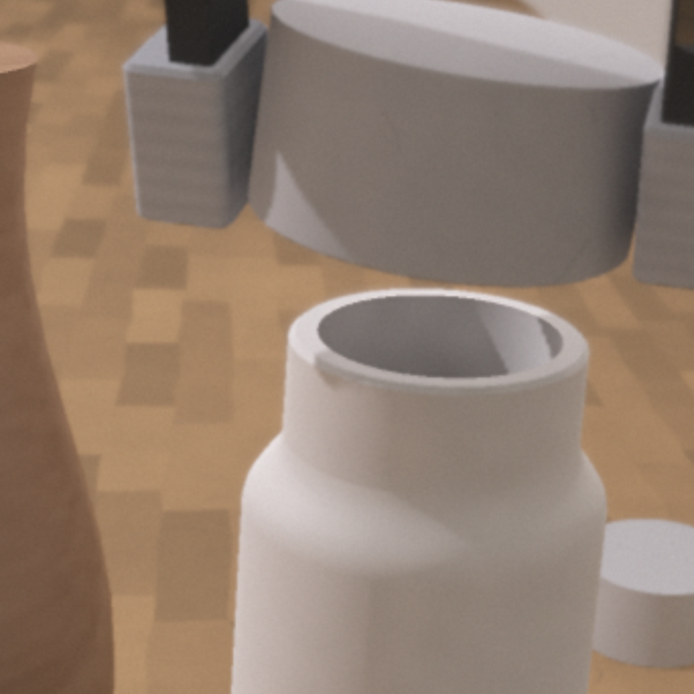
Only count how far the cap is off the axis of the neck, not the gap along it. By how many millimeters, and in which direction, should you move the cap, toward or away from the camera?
3.4 mm away from the camera

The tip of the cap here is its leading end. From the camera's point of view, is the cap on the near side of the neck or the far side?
The near side.

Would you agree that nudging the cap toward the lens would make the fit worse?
Yes

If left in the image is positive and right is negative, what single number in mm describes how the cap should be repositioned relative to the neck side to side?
-0.7 mm

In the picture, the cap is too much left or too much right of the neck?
Too much left

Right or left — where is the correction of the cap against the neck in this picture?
Right

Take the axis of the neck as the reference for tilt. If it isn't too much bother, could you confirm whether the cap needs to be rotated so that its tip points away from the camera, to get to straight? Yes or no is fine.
No

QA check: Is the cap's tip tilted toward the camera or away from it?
The tip is tilted 2° away from the camera.

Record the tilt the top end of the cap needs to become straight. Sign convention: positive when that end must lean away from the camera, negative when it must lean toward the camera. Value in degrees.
2°

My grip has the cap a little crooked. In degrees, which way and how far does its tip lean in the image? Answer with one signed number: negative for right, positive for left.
4°

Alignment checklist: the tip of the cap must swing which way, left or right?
right

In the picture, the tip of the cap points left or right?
left
